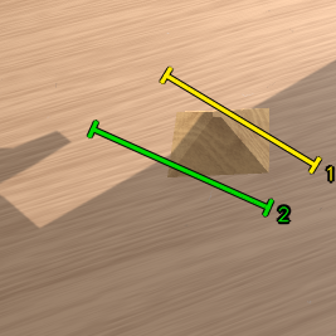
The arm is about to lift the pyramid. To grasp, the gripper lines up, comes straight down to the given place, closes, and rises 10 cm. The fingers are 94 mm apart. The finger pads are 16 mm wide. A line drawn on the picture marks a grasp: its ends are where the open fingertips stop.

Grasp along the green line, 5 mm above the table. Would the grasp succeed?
No.
